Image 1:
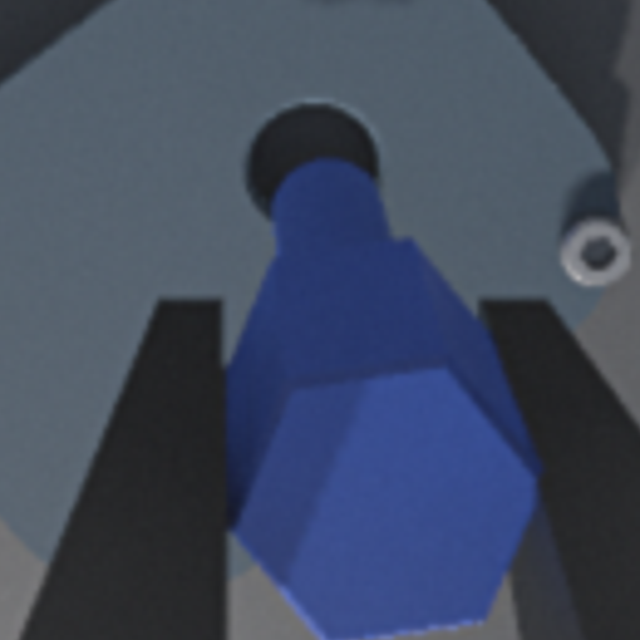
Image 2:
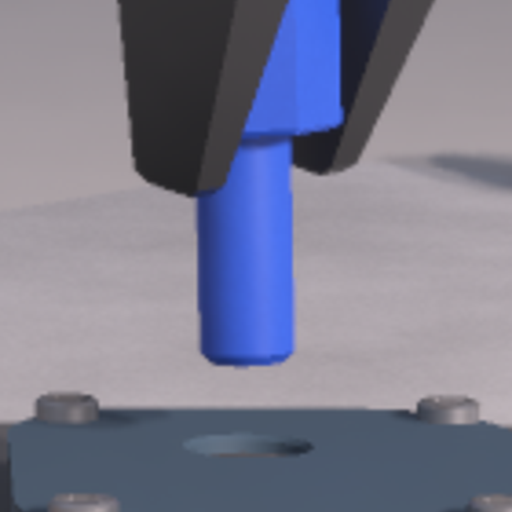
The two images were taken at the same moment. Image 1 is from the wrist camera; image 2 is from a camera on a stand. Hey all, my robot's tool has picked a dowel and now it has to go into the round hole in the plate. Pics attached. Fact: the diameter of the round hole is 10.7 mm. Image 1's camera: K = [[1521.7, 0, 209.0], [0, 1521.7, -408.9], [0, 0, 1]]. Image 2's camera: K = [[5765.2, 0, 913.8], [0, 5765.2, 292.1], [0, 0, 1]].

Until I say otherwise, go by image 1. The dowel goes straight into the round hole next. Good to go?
Not yet. Swing the dowel's back end 3 degrees farther from the camera, pivoting on its tip. Then push it straight in.
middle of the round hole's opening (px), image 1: (314, 167)
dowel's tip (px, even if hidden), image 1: (326, 208)
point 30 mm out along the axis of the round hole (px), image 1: (347, 407)
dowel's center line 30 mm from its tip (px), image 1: (376, 451)
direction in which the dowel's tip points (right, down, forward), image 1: [-0.02, -0.05, 1.00]
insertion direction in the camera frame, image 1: [0.00, -0.11, 0.99]
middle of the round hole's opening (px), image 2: (248, 445)
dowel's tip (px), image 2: (247, 362)
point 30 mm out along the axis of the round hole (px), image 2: (255, 111)
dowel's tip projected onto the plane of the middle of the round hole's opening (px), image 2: (245, 444)
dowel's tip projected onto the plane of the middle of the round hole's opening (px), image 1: (319, 160)
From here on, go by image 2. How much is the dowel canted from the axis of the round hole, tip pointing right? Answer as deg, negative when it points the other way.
2
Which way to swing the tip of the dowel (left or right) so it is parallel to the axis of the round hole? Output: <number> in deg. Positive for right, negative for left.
-2
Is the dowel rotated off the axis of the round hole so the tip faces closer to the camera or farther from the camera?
closer
